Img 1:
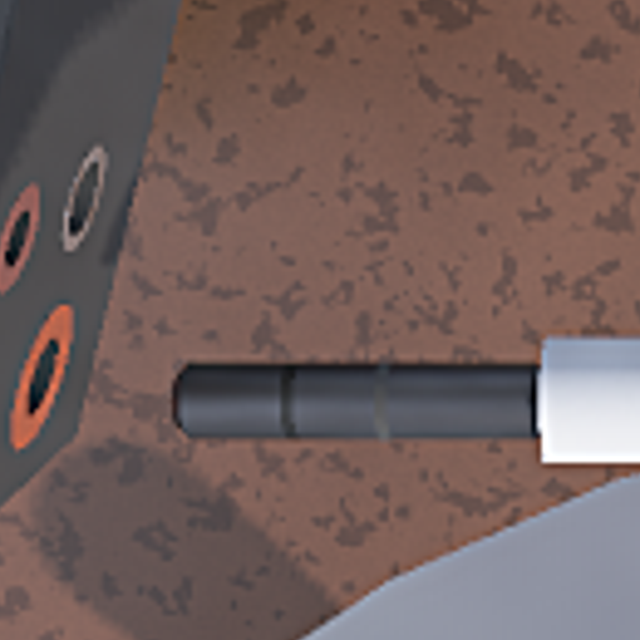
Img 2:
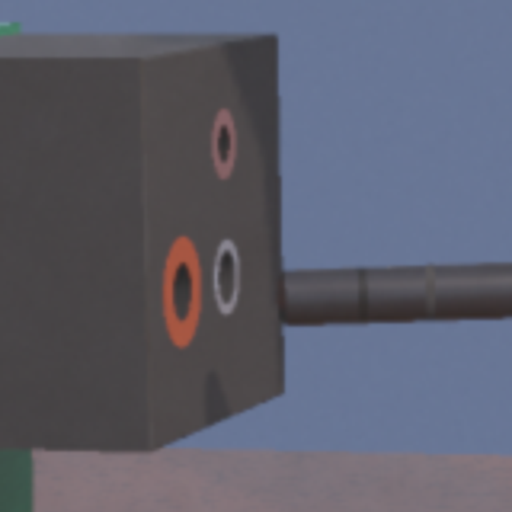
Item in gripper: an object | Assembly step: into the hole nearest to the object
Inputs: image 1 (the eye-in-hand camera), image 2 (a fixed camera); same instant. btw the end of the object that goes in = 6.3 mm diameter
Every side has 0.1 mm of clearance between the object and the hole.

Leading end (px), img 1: [179, 400]
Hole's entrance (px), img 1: [42, 376]
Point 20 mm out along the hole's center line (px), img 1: [283, 448]
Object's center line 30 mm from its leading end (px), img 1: [546, 400]
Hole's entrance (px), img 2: [182, 292]
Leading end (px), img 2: [277, 298]
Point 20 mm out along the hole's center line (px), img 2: [353, 295]
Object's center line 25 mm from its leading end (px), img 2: [501, 290]
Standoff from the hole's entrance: 10.8 mm
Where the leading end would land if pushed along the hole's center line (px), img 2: [185, 297]
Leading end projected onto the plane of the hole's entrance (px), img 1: [48, 361]
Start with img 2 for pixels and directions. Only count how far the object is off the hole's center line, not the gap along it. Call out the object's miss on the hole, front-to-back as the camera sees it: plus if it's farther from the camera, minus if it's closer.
+1.2 mm
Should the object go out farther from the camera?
No
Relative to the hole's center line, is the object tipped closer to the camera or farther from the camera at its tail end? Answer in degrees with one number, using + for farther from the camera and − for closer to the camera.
18
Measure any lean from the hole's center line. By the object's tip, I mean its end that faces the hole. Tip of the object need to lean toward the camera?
No
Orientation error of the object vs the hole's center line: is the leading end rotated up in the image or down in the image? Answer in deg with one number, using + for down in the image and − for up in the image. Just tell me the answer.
3
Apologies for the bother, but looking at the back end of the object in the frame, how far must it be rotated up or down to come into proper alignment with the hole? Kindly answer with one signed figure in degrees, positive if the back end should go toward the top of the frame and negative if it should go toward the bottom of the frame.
-3°
